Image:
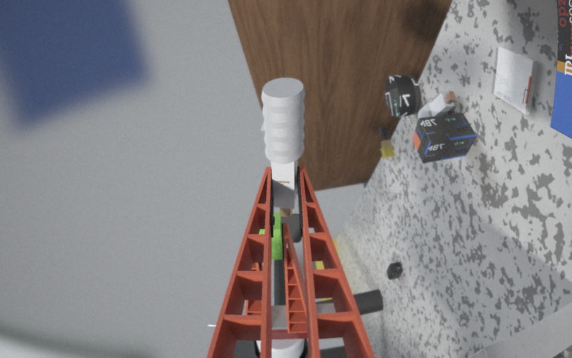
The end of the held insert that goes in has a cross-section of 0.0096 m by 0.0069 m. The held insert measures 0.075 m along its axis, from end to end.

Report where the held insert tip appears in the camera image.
(286, 211)
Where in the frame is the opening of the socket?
(268, 220)
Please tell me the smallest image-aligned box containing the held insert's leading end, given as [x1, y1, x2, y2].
[279, 205, 293, 217]
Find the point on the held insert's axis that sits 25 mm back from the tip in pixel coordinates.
(285, 177)
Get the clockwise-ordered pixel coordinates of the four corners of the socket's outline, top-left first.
(262, 216), (274, 215), (274, 225), (261, 225)
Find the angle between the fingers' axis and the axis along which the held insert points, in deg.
95
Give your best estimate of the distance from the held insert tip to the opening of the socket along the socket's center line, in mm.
6.5
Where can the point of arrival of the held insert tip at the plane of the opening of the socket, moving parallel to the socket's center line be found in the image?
(286, 220)
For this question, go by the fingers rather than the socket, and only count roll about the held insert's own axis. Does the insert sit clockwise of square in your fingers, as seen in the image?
Yes
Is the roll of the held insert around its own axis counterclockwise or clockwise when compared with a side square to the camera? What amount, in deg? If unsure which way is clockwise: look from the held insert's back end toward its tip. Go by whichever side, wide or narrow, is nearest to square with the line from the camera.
9 degrees clockwise
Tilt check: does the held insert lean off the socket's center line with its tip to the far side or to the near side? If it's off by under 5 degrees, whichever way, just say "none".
far side
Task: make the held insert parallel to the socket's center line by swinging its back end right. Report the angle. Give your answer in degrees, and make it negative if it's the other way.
0
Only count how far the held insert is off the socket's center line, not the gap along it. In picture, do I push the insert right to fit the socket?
No
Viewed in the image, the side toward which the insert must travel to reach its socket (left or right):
Left
